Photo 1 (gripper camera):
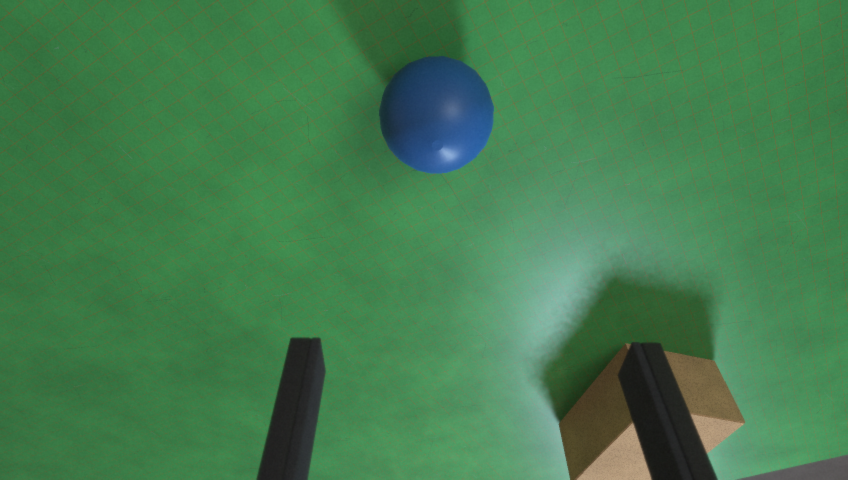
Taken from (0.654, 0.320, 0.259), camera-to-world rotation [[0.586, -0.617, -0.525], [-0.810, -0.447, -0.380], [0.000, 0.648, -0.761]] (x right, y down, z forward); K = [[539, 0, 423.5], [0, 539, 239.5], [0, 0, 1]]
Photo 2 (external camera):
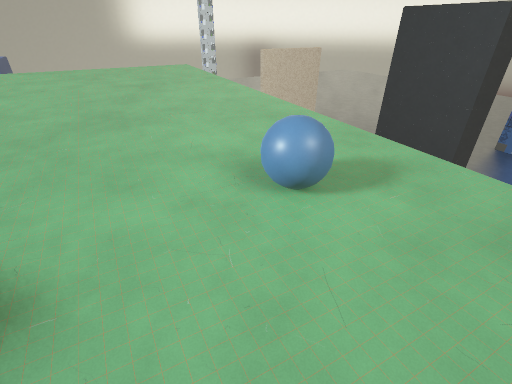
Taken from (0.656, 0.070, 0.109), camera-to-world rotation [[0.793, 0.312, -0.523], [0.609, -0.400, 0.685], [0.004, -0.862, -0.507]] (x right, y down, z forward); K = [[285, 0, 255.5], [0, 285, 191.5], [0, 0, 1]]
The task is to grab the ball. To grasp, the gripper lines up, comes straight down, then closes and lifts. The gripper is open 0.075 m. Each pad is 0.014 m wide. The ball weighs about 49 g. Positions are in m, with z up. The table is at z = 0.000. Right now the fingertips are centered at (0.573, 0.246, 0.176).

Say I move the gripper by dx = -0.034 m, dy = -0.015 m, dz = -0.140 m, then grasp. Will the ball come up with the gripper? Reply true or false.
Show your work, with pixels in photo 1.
Open fingertips: (357, 169) and (509, 172)
Their height above the table: 0.036 m
Way in: clear.
The fingers overlap it by 0.011 m from their tips.
They meet a corner or a slope.
That's too steep for friction to hold.
Answer: false

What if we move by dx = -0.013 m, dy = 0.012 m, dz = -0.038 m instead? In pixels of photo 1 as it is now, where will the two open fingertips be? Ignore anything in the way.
(285, 259) and (529, 263)

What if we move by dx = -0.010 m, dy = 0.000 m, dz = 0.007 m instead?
(300, 396) and (600, 400)

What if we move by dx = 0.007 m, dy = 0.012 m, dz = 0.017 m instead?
(278, 381) and (634, 386)

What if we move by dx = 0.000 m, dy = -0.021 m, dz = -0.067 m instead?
(402, 223) and (610, 227)
